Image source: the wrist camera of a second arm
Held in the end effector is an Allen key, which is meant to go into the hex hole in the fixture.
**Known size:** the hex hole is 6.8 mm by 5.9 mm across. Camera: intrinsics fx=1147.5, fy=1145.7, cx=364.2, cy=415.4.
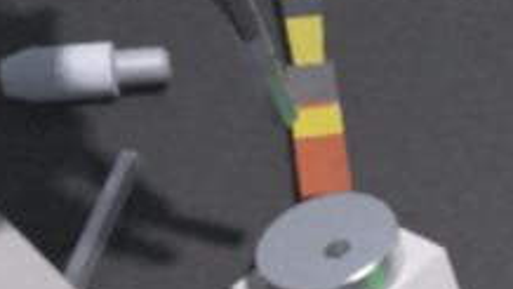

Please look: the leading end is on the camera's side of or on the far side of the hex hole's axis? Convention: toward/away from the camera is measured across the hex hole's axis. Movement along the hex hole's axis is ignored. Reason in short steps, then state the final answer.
Leading end at [285, 118], hex hole at [337, 249]
Gap along the axis ≈ 30.9 mm
Pushed straight in, it lands at [328, 233]
Its miss has a component of 17.8 px away from the camera
Scale that way ≈ 2.76 px/mm
Offset = 17.8 / 2.76 = 6.4 mm
=> Far side
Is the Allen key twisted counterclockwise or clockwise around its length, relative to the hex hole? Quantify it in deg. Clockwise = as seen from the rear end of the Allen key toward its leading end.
Unclear from this view: somewhere between 32 degrees clockwise and 1 degree clockwise. I'd look again from closer, or from another side.
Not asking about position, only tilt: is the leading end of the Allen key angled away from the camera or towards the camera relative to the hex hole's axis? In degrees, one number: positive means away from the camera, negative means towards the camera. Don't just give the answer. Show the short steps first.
Leading end at [285, 118]
10 mm back along its center line: [269, 81]
If it were straight, that would be at [270, 76]
The difference has a component of 3.9 px towards the camera
At about 2.56 px/mm, that's 3.9 / 2.56 = 1.5 mm
Its rear end leans asin(1.5 / 10) = 9° that way, so its leading end points away from the camera
=> 9
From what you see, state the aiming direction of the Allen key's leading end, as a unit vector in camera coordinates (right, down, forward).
[0.26, 0.52, 0.81]
